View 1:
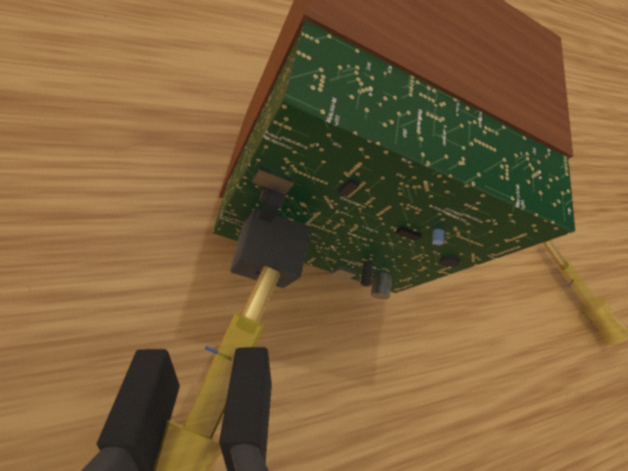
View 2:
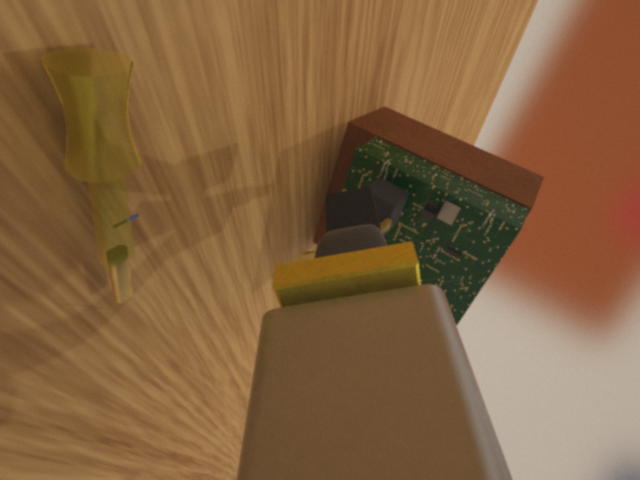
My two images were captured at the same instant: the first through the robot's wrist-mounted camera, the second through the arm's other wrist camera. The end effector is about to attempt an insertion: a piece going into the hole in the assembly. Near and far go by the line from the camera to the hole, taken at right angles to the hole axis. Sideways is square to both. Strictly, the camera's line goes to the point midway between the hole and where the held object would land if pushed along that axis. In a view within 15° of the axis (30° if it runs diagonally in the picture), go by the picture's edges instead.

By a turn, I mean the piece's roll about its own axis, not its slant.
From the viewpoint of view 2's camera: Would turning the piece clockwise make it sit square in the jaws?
No
